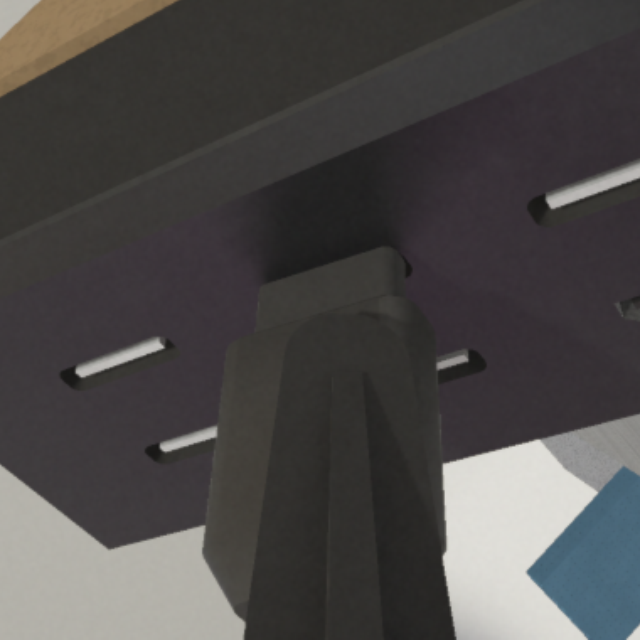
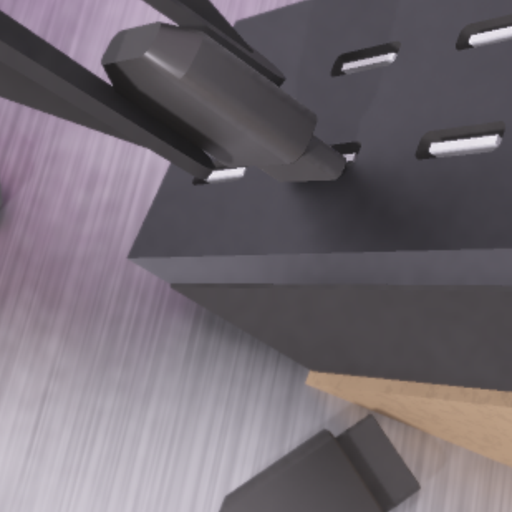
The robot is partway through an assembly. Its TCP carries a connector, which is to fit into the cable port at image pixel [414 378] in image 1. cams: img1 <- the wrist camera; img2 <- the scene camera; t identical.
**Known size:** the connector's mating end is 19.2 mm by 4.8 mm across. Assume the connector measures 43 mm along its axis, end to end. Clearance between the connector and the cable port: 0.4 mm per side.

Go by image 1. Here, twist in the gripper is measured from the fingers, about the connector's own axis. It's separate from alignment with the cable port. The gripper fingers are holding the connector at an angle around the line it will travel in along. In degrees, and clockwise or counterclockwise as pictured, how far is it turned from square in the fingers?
31 degrees, counterclockwise
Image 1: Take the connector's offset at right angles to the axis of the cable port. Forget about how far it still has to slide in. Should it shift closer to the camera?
No
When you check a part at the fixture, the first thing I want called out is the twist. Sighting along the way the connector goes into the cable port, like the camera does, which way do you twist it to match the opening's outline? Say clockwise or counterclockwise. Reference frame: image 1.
counterclockwise
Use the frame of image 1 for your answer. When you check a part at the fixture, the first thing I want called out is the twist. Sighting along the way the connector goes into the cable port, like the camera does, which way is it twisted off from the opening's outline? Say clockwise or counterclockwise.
clockwise
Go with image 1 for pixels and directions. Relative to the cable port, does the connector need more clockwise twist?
No.
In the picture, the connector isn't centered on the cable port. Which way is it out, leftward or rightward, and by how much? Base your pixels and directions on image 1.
Leftward, 10.5 mm
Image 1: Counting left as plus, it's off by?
10.5 mm
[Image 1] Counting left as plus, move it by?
-10.5 mm
